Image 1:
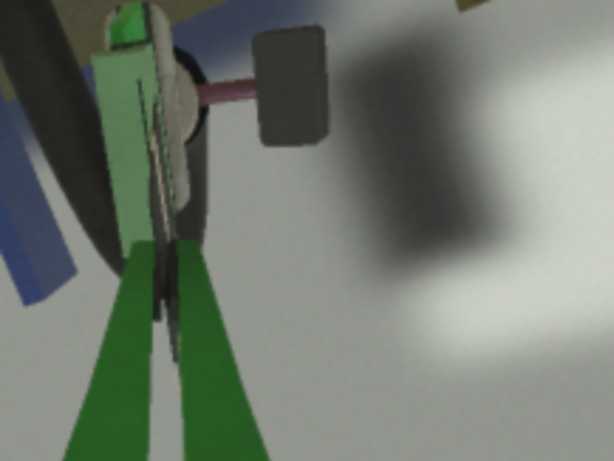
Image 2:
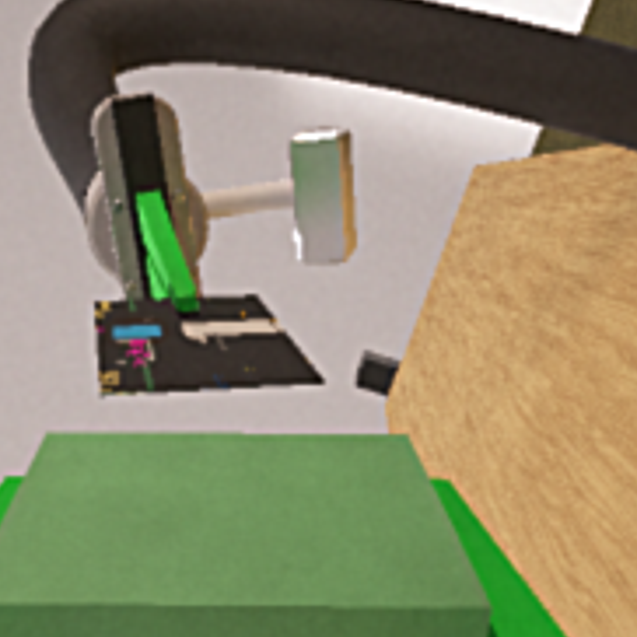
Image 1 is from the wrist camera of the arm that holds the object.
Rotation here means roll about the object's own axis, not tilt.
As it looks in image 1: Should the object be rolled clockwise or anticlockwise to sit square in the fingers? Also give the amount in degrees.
7 deg clockwise
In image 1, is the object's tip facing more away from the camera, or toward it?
Away
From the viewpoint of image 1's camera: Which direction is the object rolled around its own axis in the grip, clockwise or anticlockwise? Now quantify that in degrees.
7 deg anticlockwise
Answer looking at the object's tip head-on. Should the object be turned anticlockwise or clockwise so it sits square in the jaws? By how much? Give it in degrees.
7 deg anticlockwise
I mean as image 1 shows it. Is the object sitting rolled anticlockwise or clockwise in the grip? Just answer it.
Anticlockwise
